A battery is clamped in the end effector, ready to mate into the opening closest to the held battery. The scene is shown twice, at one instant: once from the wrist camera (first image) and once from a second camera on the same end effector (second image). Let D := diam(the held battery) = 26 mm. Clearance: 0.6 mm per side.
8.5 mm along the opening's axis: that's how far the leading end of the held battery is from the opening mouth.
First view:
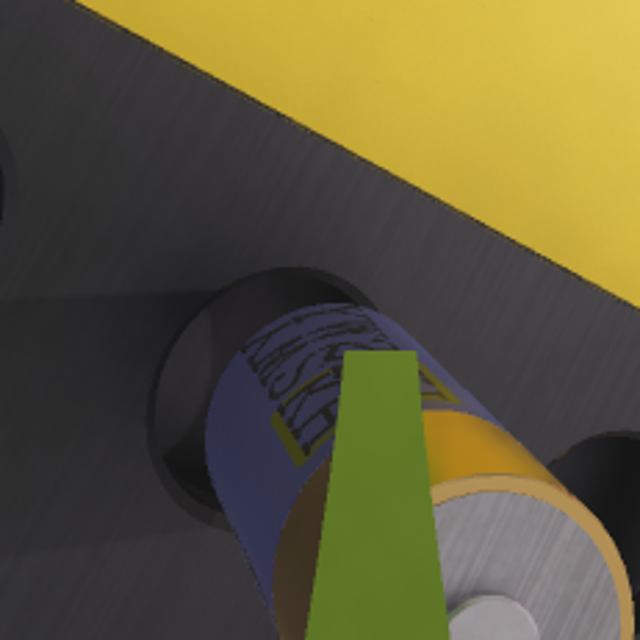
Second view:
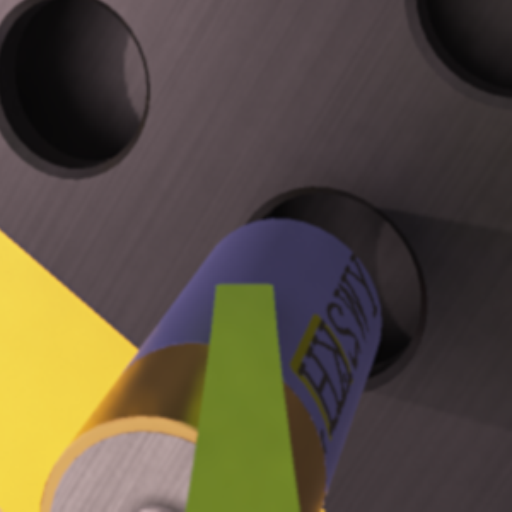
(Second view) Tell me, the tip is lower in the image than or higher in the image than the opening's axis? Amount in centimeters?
0.0 cm
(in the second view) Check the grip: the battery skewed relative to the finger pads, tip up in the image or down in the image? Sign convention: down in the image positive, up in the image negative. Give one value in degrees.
-4.2
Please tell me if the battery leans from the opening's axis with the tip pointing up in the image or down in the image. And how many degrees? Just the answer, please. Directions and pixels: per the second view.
4.3 degrees up
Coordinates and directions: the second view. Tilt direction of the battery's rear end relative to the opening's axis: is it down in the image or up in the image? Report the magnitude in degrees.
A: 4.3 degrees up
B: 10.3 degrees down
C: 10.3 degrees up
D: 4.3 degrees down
D
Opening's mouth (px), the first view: [276, 399]
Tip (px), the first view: [324, 425]
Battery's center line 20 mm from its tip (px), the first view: [374, 497]
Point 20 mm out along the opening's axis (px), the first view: [340, 476]
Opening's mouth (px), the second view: [325, 290]
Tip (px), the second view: [287, 309]
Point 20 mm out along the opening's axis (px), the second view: [274, 346]
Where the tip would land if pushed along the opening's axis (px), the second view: [308, 288]
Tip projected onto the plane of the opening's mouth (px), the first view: [298, 396]
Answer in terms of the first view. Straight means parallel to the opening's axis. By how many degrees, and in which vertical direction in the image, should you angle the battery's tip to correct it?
4.3° up
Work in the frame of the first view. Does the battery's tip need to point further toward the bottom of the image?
No
